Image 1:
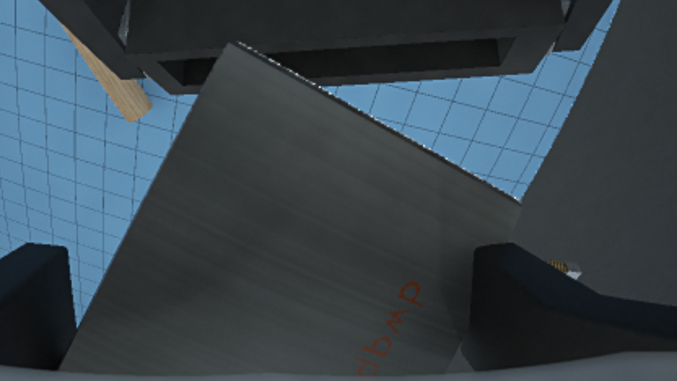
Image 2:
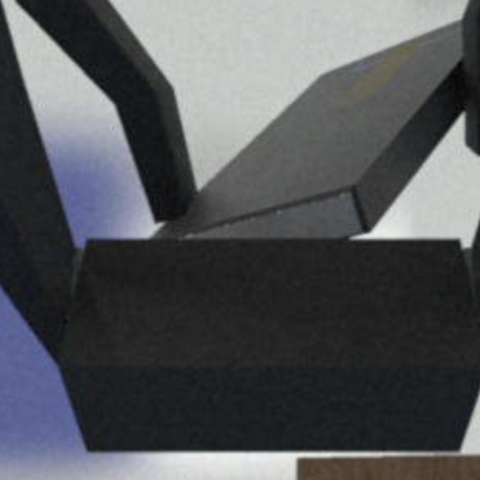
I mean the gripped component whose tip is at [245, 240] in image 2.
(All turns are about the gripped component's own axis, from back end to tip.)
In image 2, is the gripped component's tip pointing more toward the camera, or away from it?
Toward
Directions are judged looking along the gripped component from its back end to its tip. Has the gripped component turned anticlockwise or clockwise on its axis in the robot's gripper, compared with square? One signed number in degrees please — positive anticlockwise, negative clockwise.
-14
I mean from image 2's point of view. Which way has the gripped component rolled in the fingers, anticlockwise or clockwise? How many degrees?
Anticlockwise, 14°
